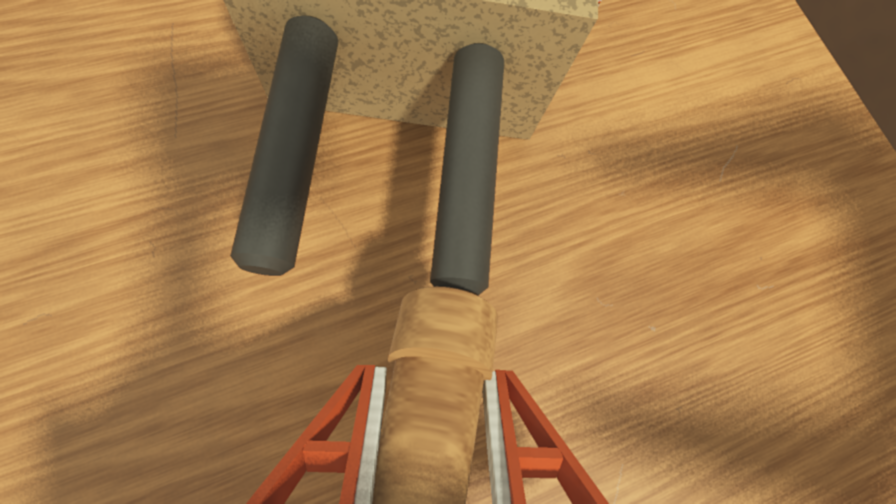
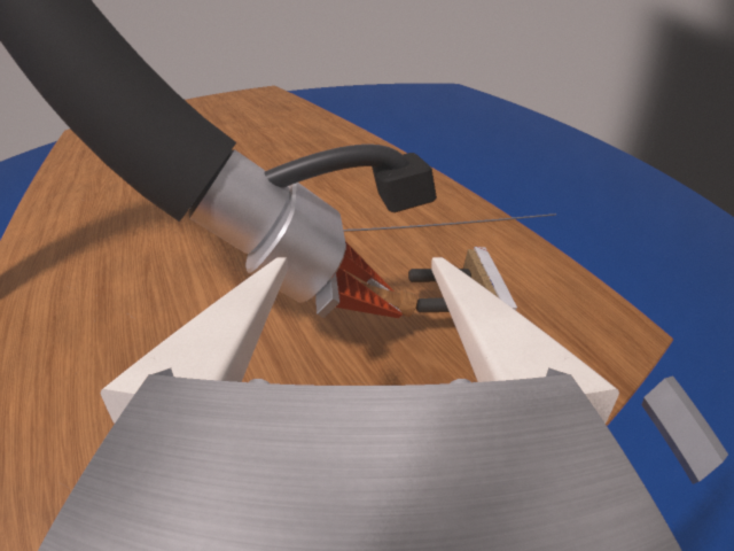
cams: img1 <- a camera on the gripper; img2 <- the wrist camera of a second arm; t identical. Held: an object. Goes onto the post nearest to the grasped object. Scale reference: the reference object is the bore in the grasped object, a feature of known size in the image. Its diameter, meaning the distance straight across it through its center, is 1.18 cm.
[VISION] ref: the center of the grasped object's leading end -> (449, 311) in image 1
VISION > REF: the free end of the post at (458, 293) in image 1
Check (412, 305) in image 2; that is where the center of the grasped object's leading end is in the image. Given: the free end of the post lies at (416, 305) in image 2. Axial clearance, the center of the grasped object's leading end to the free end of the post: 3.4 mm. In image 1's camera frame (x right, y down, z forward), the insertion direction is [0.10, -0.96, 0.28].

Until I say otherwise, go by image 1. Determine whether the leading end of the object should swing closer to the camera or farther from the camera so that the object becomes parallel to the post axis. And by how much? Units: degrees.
closer, 18°

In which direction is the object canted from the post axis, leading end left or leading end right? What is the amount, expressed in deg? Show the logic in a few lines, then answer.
Leading end at (449, 311)
30 mm back along its center line: (420, 482)
If it were straight, that would be at (433, 481)
The difference has a component of 12.0 px left
At about 6.05 px/mm, that's 12.0 / 6.05 = 2.0 mm
Its rear end leans asin(2.0 / 30) = 4° that way, so its leading end points right
Answer: right, 4°

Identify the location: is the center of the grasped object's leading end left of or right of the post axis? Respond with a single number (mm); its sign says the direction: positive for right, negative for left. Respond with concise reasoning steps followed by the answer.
Leading end at (449, 311), post at (458, 293)
Gap along the axis ≈ 3.4 mm
Pushed straight on, it lands at (451, 293)
Its miss has a component of 7.1 px left
Scale that way ≈ 5.14 px/mm
Offset = 7.1 / 5.14 = 1.4 mm
Answer: -1.4

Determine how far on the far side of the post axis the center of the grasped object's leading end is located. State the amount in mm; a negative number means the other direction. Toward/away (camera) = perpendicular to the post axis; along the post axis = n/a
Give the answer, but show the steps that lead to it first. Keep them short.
Image 1: leading end at (449, 311), post at (458, 293)
Image 2: leading end at (412, 305), post at (416, 305)
Let g be the gap along the axis, d the offset away from image 1's camera, and s the offset to the right in image 1
s ≈ -1.4 mm
In image 1 it looks 3.5 mm out along the axis: 0.98 g + 0.19 d = 3.5
In image 2 it looks -0.3 mm across the axis (down is positive): 0.79 d + 0.61 s = -0.3
Solving: g = 3.4 mm, d = 0.7 mm
Answer: 0.7

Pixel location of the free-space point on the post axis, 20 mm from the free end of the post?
(448, 401)

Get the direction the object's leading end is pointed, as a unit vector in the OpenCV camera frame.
[0.16, -0.81, 0.56]

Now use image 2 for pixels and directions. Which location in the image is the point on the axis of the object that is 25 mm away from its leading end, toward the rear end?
(382, 296)

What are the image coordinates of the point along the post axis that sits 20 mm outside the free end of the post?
(391, 306)

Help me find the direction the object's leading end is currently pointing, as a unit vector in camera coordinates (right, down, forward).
[0.94, 0.30, 0.18]

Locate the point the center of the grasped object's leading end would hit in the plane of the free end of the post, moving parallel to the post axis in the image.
(416, 305)

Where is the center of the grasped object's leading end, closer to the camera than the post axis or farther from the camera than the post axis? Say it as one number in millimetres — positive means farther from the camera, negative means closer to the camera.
1.5

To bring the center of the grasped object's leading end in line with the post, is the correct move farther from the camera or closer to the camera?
closer
